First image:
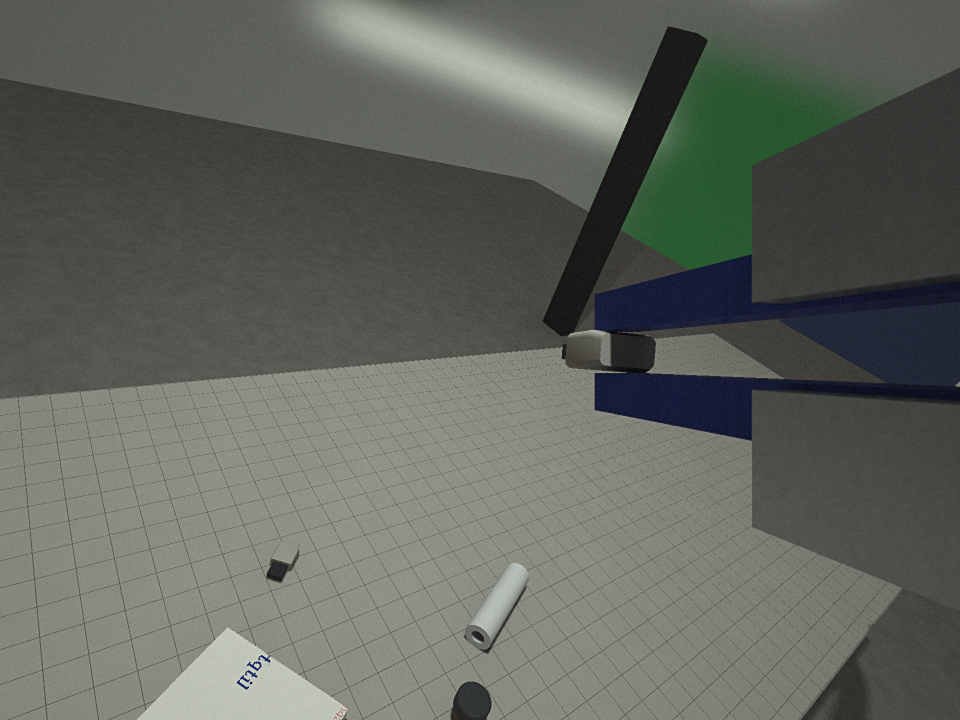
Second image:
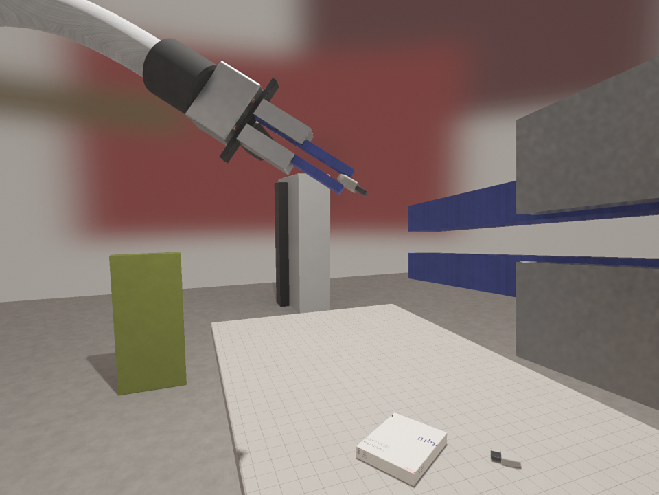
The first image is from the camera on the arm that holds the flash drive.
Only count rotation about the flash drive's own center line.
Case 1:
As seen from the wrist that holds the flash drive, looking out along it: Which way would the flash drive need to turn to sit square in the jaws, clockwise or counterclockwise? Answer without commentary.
counterclockwise

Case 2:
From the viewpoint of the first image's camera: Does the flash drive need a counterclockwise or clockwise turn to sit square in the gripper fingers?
counterclockwise

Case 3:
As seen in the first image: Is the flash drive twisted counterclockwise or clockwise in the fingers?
clockwise
